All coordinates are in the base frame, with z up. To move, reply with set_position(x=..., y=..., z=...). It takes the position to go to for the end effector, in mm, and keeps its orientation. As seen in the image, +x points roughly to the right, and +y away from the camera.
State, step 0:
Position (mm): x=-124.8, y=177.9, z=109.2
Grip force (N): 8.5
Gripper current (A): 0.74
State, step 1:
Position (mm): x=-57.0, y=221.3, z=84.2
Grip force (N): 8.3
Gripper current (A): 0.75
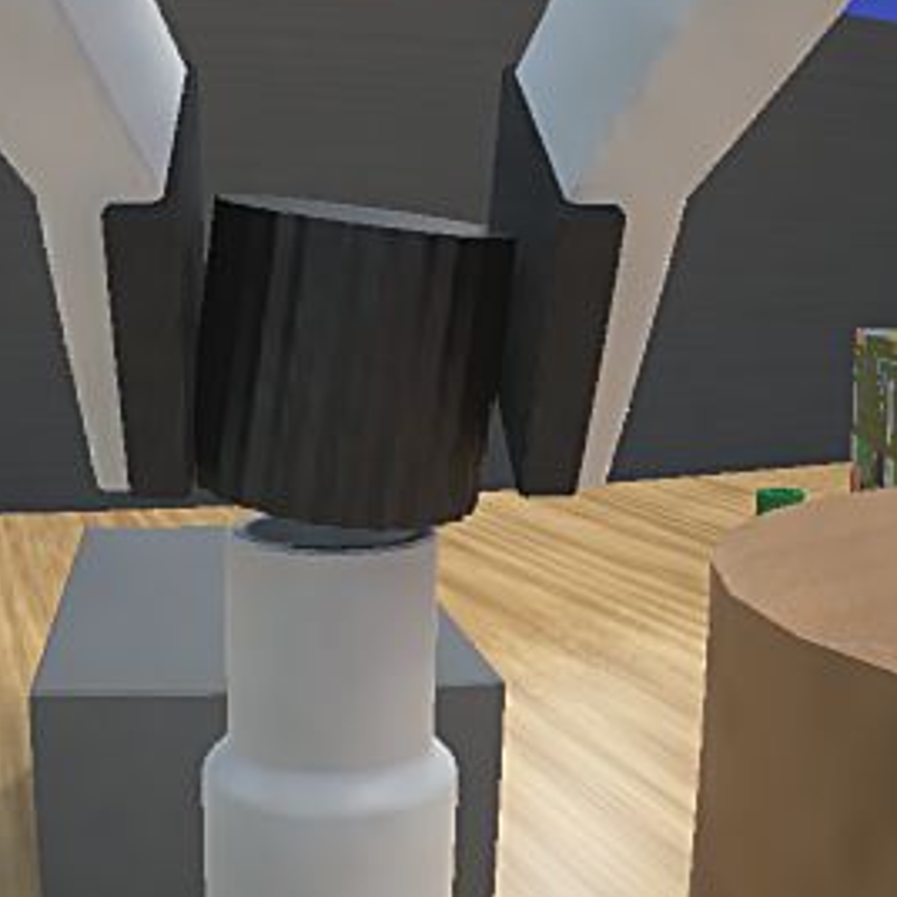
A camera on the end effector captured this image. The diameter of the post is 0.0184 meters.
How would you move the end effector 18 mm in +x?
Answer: set_position(x=-39.0, y=221.3, z=84.2)
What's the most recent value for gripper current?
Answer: 0.75 A
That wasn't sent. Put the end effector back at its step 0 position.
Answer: set_position(x=-124.8, y=177.9, z=109.2)
